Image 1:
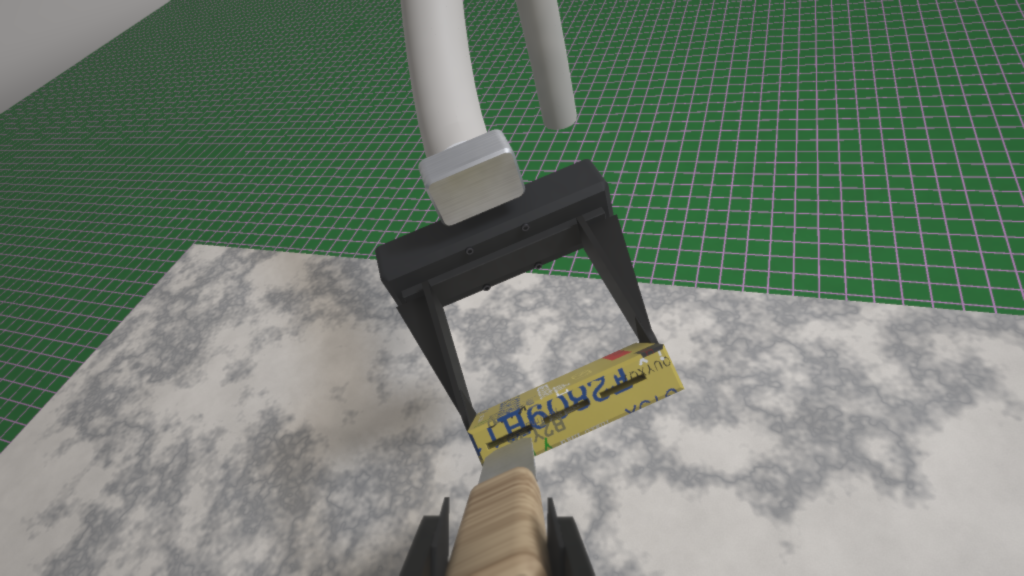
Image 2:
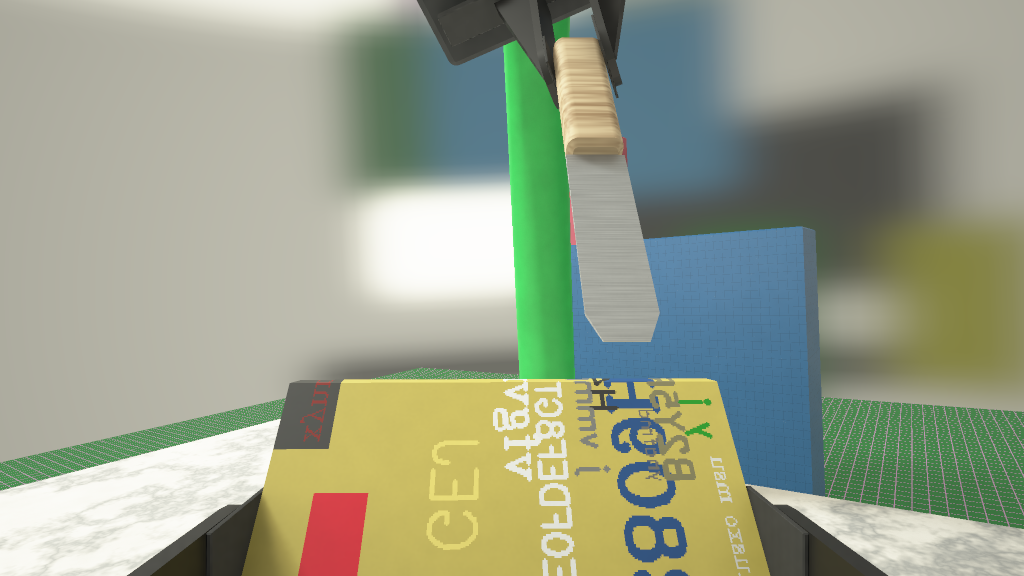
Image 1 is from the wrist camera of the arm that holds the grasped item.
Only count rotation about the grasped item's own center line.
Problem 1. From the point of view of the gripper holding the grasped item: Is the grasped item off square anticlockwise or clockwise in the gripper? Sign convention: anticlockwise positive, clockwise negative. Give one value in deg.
24
